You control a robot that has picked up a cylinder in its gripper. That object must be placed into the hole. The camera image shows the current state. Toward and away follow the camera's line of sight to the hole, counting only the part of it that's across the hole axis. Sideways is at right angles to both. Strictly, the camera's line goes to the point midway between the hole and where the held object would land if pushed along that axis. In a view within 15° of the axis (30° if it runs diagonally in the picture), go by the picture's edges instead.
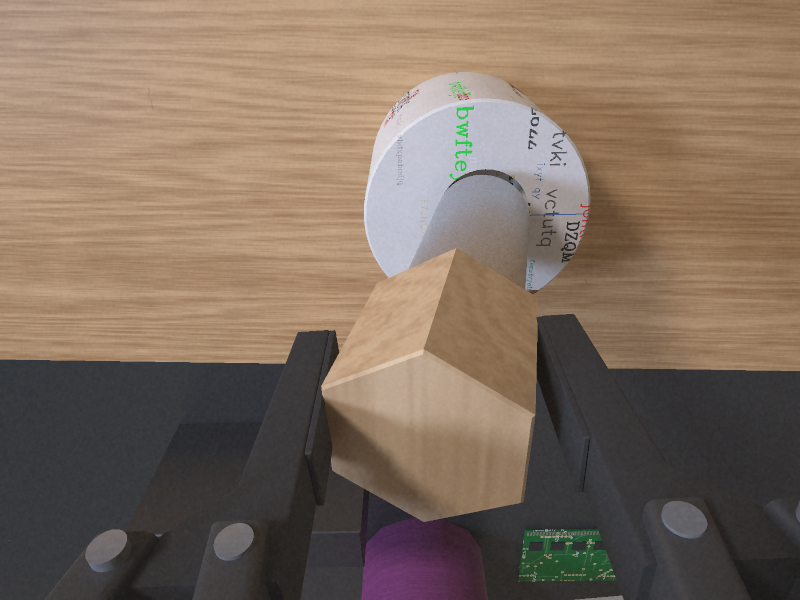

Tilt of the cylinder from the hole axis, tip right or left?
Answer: right
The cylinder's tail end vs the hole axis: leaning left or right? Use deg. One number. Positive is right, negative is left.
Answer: -12
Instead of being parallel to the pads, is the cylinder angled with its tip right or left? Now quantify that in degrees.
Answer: right, 13 degrees
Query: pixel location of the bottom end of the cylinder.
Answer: (482,220)
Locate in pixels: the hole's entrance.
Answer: (482,213)
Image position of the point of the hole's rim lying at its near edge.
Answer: (468,172)
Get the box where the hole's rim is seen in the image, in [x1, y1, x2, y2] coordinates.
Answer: [438, 169, 528, 254]
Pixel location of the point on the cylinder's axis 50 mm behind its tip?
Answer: (461,301)
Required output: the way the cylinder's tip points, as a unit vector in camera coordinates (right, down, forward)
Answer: [0.23, -0.51, 0.83]
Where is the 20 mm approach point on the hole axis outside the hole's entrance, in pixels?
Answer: (491,238)
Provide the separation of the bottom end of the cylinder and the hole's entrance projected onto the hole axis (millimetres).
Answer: 9.4 mm
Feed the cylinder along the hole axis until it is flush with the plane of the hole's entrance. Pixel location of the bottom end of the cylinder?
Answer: (478,209)
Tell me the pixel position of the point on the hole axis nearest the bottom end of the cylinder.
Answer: (486,224)
